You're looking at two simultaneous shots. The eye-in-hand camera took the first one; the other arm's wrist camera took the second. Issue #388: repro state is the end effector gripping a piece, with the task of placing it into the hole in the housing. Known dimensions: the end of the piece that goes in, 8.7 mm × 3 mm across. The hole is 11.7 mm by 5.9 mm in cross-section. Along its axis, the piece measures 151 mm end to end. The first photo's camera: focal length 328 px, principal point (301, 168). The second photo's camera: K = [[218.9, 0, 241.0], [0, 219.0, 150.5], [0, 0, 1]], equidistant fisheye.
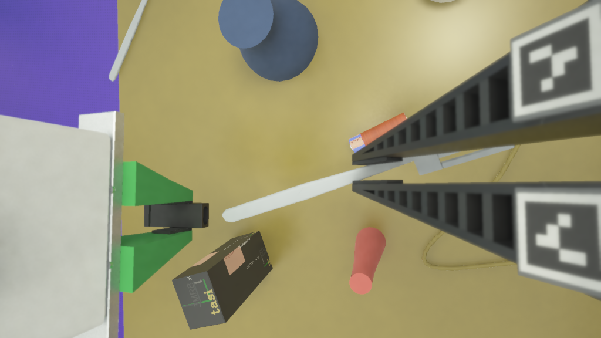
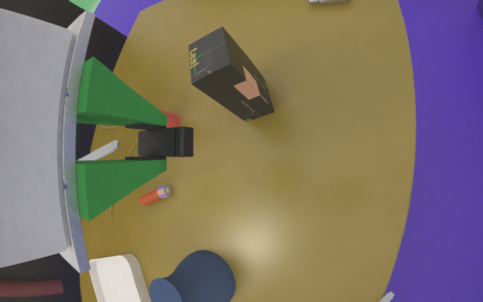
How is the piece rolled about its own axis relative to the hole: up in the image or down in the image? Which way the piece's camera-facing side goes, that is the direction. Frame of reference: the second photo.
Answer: up
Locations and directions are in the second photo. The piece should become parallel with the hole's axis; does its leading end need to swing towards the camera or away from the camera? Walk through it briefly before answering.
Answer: Leading end at (118, 144)
30 mm back along its center line: (94, 156)
If it were straight, that would be at (102, 144)
The difference has a component of 9.8 px towards the camera
At about 1.13 px/mm, that's 9.8 / 1.13 = 8.7 mm
Its back end leans asin(8.7 / 30) = 17° that way, so its leading end points away from the camera
=> towards
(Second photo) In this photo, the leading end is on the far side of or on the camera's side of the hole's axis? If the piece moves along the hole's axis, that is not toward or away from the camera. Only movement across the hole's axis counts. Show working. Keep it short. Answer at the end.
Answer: The second photo: leading end at (118, 144), hole at (144, 143)
The first photo: leading end at (224, 217), hole at (205, 215)
Let g be the gap along the axis, d the offset away from the second photo's camera, and s the offset downward in the second photo
s ≈ -0.6 mm
In the second photo it looks 18.2 mm out along the axis: 0.55 g - 0.83 d = 18.2
In the first photo it looks 10.9 mm out along the axis: 0.88 g + 0.47 d - 0.02 s = 10.9
Solving: g = 17.8 mm, d = -10.1 mm
=> camera's side
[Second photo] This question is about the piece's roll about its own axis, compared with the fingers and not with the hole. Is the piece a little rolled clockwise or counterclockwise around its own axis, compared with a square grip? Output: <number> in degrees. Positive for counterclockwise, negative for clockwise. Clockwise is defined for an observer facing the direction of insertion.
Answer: 29
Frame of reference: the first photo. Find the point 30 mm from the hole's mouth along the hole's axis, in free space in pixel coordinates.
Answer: (250, 216)
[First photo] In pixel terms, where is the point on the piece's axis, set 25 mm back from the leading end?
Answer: (257, 206)
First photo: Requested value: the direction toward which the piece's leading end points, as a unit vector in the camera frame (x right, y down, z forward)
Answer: [-0.85, 0.30, 0.44]
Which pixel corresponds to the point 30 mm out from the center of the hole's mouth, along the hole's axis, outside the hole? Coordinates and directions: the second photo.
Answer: (122, 144)
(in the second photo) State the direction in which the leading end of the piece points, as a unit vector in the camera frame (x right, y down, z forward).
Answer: [0.93, -0.28, -0.24]
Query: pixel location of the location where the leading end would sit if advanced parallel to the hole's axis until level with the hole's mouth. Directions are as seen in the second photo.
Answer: (130, 143)
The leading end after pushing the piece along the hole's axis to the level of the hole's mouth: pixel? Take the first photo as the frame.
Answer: (197, 216)
